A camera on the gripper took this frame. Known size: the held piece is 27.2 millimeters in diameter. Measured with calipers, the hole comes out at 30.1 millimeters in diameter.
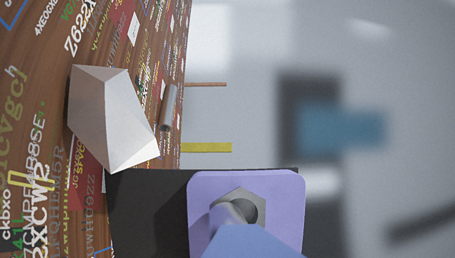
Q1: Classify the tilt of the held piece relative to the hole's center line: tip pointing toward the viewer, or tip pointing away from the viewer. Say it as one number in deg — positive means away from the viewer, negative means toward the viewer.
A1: 3
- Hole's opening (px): [240, 215]
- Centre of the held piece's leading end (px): [225, 218]
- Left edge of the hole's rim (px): [222, 218]
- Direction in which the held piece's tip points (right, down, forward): [-0.09, 0.09, 0.99]
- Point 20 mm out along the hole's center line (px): [242, 224]
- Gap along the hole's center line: 4.6 mm
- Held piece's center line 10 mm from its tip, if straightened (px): [225, 222]
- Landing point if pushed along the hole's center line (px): [224, 216]
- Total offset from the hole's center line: 12.5 mm
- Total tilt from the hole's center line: 5°
